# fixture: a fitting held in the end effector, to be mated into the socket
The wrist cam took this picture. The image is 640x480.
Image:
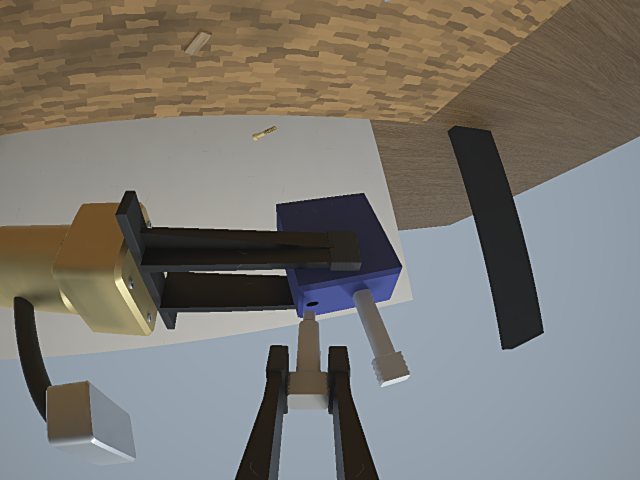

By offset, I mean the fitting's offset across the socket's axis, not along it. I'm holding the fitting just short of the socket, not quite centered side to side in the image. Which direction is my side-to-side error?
Leftward.
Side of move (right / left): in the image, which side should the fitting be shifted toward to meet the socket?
Right
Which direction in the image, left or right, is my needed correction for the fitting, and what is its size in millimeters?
Right, 3.0 mm
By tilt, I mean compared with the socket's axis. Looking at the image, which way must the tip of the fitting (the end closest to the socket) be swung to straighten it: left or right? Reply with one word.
left
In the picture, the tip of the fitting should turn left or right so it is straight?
left
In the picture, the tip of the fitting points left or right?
right
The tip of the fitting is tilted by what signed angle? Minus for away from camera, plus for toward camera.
-34°
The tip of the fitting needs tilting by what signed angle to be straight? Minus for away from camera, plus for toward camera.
+34°
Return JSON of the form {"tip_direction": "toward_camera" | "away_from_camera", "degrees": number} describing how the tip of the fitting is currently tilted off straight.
{"tip_direction": "away_from_camera", "degrees": 34}
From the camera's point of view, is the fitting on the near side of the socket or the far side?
The near side.
